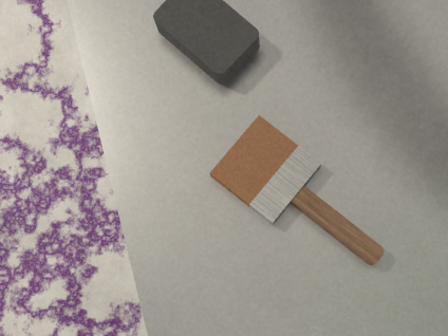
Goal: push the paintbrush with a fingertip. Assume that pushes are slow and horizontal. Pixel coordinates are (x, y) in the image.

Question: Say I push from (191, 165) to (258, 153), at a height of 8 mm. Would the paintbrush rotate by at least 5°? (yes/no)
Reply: yes
